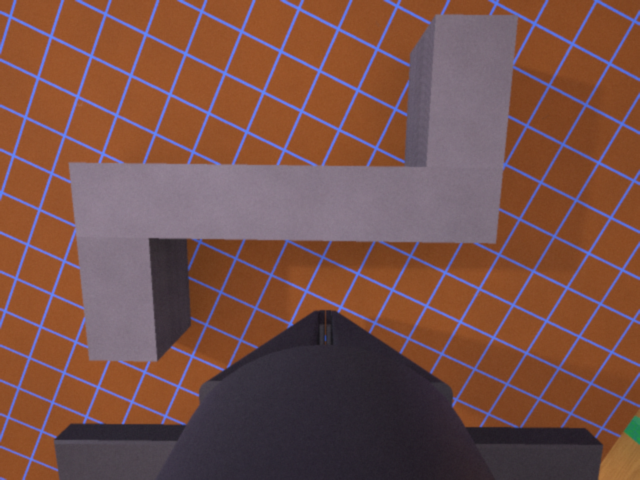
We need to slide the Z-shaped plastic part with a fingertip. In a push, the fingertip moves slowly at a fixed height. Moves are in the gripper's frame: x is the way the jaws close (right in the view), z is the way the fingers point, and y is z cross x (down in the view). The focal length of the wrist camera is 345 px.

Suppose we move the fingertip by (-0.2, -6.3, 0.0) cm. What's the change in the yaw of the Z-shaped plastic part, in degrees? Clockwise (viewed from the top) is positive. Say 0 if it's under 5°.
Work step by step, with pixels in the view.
The push goes from (325, 324) to (320, 175).
In the view, it goes mostly up.
The center of mass is at (289, 200).
The push's line passes right of the center of mass.
Pushing up, right of the center of mass, turns it counterclockwise.
Answer: -12
